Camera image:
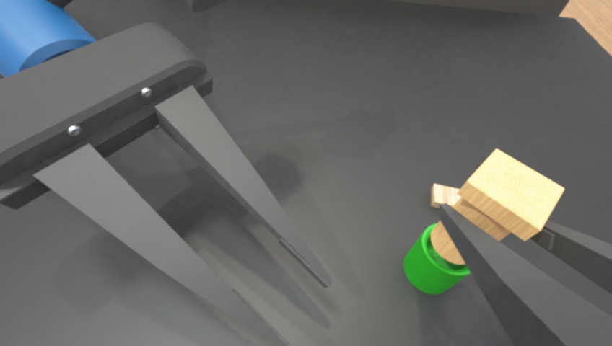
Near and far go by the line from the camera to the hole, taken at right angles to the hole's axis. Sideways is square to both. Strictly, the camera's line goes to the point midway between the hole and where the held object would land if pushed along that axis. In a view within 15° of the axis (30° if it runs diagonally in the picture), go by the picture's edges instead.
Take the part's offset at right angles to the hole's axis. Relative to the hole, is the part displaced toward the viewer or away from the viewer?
Toward the viewer
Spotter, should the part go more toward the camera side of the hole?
No
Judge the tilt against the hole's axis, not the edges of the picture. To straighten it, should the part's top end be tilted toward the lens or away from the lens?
Toward the lens, 3 degrees.
